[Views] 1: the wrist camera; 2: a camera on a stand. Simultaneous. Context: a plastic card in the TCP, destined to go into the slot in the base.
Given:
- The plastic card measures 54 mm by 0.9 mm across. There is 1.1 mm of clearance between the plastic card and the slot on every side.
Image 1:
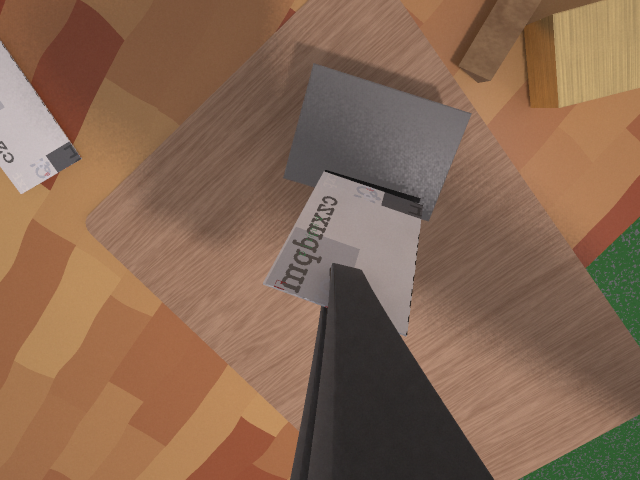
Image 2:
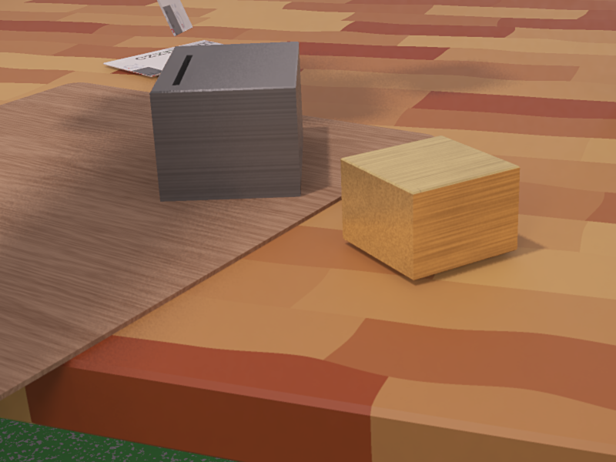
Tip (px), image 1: (372,188)
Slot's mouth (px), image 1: (372,186)
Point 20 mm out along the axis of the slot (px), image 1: (376,194)
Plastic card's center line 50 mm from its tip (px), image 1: (353,247)
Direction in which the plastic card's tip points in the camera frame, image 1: [0.26, -0.60, 0.76]
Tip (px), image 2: (184,31)
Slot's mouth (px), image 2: (183,69)
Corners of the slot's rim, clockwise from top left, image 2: (186,55), (193,55), (179,85), (172,85)
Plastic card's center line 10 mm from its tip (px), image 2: (174,11)
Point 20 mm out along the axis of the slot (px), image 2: (179,25)
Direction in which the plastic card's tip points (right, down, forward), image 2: [0.41, 0.88, 0.21]
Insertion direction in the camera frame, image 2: [0.04, 0.92, 0.38]
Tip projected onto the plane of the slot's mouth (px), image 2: (187,68)
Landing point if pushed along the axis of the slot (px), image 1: (369,182)
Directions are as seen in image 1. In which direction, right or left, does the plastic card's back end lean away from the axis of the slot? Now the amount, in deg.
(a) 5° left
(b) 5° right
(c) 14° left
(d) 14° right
c
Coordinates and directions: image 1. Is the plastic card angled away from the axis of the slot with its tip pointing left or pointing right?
Right
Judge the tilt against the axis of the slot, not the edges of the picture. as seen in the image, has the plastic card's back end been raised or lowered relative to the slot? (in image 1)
it's been lowered.
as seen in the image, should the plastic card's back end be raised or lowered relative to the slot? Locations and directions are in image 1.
it should be raised.
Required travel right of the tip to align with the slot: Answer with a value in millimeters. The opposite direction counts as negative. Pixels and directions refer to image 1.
1.6
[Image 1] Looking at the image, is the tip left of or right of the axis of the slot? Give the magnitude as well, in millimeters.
Left, 1.6 mm
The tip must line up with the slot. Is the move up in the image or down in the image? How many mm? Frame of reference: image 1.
Down, 2.2 mm
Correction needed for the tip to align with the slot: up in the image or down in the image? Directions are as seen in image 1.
Down
